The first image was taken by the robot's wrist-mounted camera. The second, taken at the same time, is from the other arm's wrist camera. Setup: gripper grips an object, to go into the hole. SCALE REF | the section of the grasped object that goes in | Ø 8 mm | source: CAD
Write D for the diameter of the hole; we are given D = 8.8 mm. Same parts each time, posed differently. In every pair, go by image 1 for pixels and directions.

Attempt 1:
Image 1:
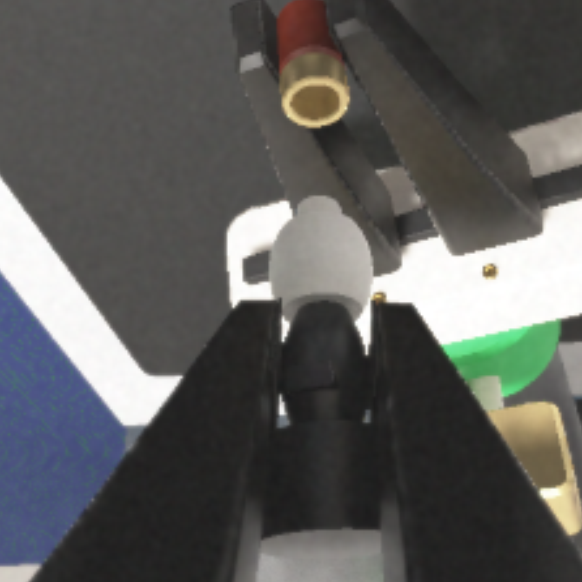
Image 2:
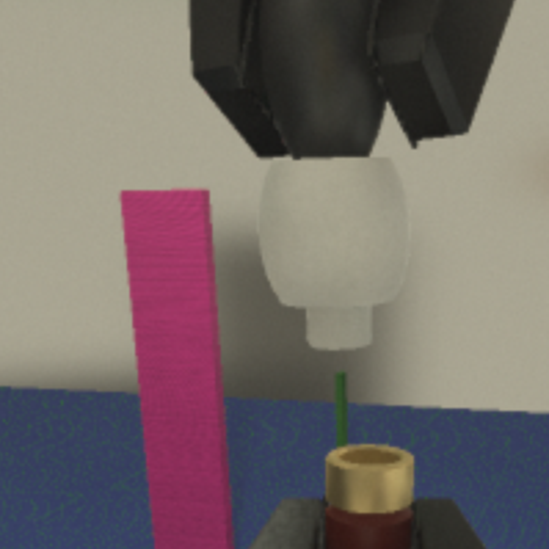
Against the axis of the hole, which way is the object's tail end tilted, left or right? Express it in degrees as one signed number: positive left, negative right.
3

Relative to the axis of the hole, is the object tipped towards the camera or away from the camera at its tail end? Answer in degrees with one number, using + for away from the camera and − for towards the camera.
3

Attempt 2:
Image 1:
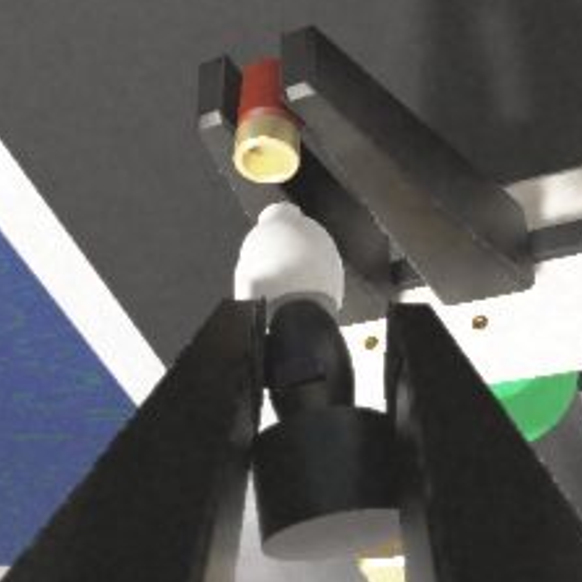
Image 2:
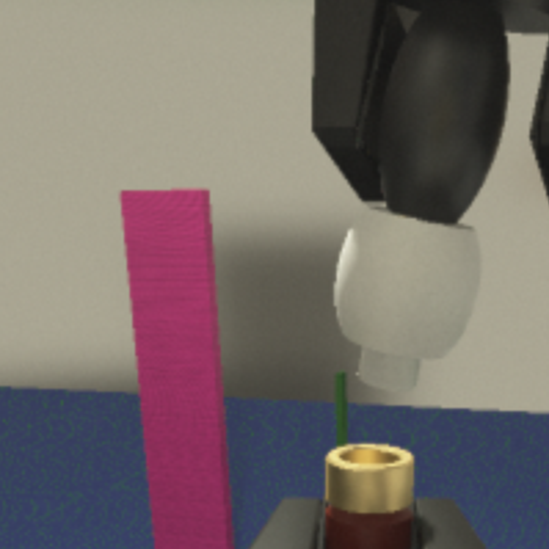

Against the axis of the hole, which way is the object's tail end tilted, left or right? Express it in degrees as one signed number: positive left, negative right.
-11

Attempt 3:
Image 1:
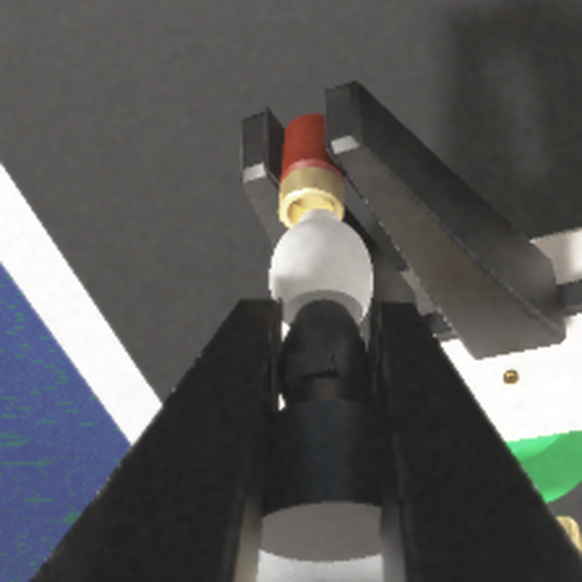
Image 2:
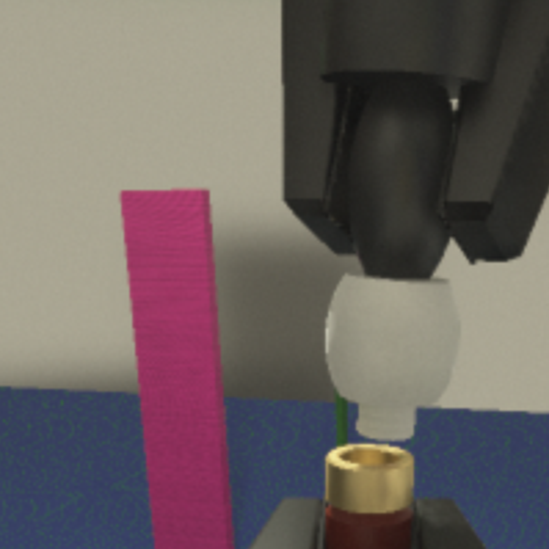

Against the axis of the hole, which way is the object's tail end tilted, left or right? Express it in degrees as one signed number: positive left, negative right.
-3

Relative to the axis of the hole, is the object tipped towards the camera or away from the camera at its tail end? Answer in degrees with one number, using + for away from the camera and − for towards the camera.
0

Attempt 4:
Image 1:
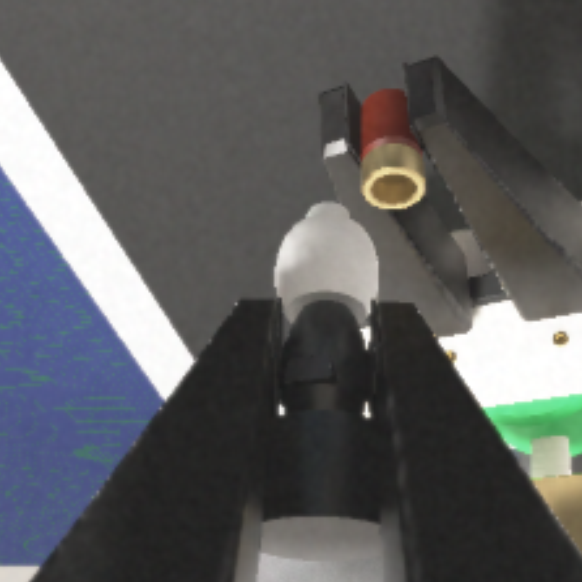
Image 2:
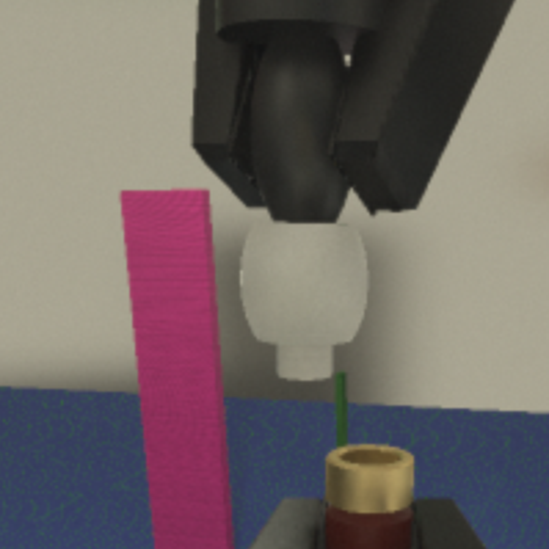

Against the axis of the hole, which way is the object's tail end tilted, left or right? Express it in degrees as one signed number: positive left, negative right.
0

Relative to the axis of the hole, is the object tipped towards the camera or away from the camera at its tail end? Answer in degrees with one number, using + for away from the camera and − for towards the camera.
0

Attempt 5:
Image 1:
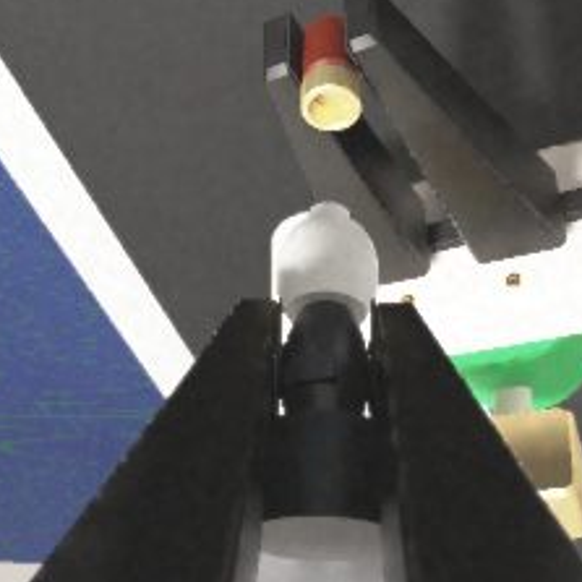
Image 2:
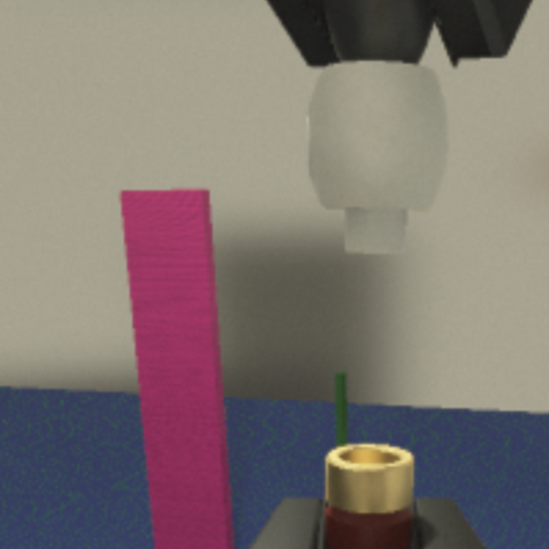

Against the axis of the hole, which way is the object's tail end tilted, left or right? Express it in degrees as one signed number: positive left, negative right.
0

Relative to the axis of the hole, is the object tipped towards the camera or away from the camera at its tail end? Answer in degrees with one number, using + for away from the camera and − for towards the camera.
0

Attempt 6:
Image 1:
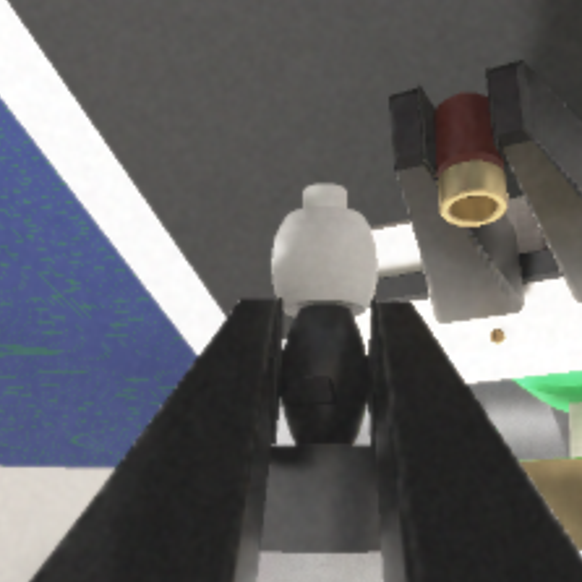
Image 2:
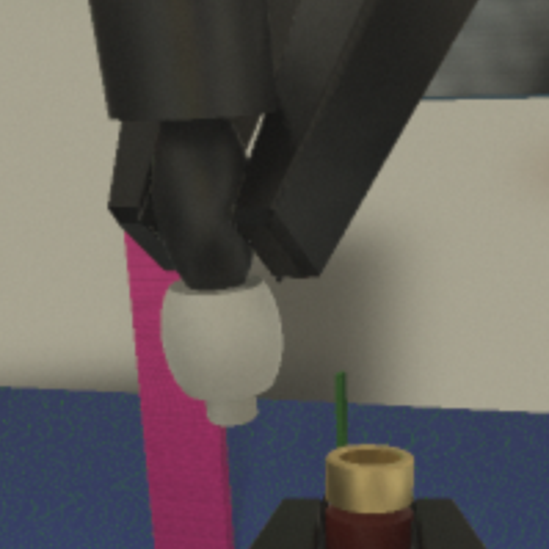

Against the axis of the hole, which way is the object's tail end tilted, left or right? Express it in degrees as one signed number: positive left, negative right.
0

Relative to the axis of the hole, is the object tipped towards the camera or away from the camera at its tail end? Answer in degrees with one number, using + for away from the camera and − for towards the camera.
10
